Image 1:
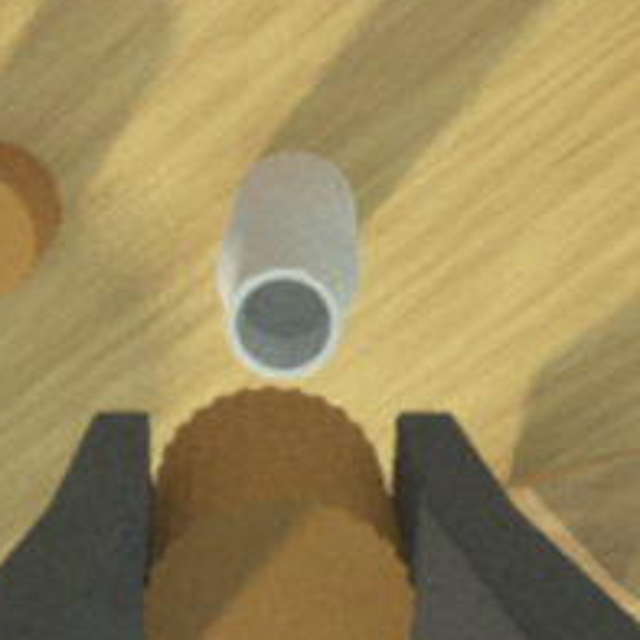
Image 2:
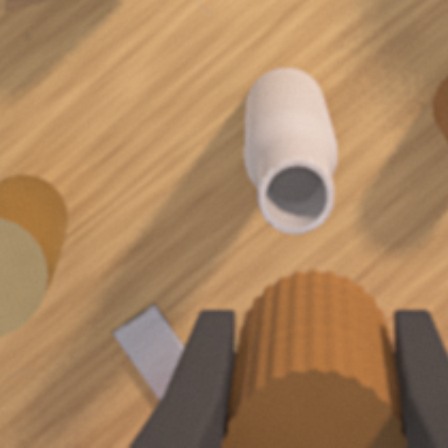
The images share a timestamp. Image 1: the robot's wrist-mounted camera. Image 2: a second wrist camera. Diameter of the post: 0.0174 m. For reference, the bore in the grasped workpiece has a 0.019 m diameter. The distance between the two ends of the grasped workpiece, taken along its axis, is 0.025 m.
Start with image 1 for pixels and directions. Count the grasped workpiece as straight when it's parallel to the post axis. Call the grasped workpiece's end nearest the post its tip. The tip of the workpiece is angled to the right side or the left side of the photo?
It is angled to the left side.
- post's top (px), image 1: (283, 324)
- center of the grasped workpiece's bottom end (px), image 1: (268, 491)
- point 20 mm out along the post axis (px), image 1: (279, 374)
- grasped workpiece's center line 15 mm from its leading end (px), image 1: (273, 562)
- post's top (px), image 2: (296, 196)
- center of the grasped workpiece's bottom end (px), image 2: (314, 346)
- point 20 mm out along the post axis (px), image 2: (301, 238)
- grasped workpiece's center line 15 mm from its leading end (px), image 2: (314, 410)
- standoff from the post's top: 5.55 cm
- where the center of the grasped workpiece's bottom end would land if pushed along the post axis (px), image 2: (296, 199)
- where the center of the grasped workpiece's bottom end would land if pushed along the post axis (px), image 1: (283, 321)
